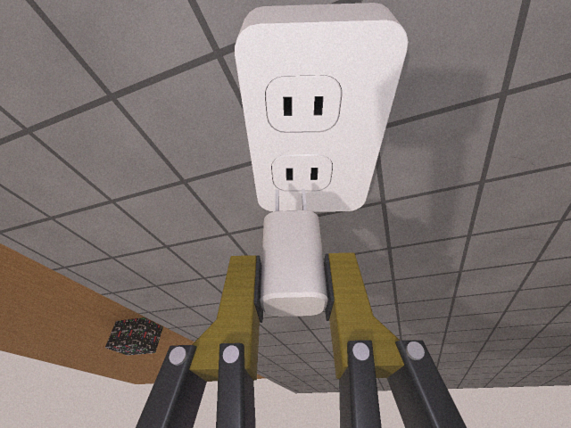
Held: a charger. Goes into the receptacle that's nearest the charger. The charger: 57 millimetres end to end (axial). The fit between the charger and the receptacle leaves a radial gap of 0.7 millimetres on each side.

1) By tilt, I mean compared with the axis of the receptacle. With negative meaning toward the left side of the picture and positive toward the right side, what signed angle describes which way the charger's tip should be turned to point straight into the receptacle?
+2.0°
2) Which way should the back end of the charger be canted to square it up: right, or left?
It should be canted left.
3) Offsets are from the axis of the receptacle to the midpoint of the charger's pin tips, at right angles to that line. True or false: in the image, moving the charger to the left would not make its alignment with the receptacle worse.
False
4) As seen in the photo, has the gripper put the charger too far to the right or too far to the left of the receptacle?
It has put it too far to the left.
